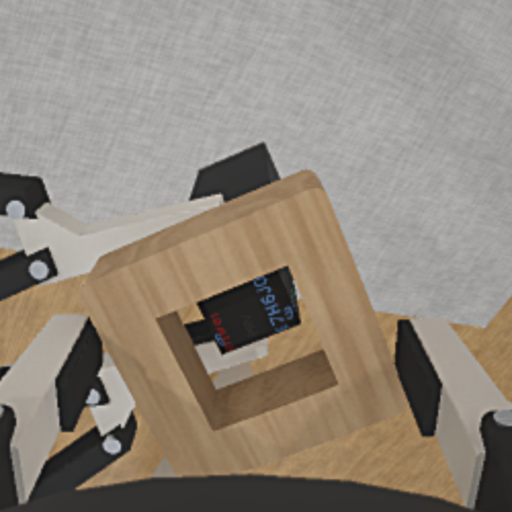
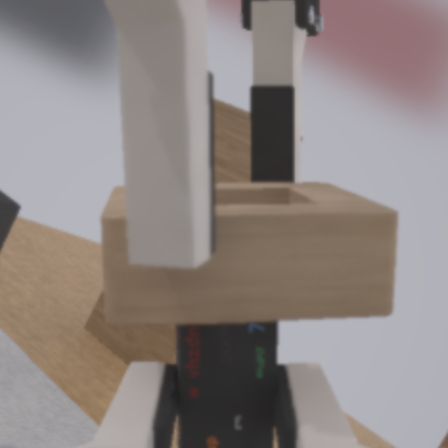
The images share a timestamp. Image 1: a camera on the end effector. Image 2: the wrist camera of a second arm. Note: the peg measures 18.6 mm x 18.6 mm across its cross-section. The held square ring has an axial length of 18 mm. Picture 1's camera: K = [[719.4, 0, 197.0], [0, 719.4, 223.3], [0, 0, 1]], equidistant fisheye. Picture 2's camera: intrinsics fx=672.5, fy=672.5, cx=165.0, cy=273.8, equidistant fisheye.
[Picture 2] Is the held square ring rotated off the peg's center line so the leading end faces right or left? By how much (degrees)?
0°

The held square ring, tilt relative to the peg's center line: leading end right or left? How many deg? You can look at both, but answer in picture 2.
0°

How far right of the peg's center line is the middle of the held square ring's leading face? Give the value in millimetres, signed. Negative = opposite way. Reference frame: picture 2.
2.4

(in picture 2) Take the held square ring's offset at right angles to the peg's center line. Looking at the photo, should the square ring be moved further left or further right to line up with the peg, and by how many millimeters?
Further left, 2.4 mm

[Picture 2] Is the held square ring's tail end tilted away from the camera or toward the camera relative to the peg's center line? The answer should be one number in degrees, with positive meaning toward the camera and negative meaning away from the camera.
0

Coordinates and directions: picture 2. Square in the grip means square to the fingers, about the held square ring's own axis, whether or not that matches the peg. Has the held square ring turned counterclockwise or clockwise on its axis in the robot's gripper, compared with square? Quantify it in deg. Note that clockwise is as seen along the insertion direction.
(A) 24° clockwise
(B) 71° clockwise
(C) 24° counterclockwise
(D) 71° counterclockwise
C

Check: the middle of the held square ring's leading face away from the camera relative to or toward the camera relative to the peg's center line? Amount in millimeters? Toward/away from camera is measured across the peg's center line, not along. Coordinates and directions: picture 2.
0.2 mm away

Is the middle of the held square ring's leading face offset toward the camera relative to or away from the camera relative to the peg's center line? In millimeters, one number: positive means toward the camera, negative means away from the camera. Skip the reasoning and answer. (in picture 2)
-0.2
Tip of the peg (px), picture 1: x=244, y=306
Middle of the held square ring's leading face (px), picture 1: x=248, y=317
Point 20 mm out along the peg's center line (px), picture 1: x=243, y=347
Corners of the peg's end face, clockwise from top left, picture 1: x=197, y=289, x=262, y=262, x=289, y=323, x=226, y=348
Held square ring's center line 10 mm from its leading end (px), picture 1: x=248, y=336
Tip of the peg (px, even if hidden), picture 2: x=223, y=286
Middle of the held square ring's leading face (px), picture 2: x=236, y=284
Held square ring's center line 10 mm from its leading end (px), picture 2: x=236, y=234
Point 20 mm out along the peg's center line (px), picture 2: x=223, y=184
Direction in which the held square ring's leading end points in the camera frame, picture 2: [0.02, 0.97, 0.23]
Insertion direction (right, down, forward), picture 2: [0.02, 0.97, 0.24]
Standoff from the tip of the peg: 0.3 mm
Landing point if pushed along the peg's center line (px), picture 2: x=236, y=286
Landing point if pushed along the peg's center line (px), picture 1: x=248, y=316
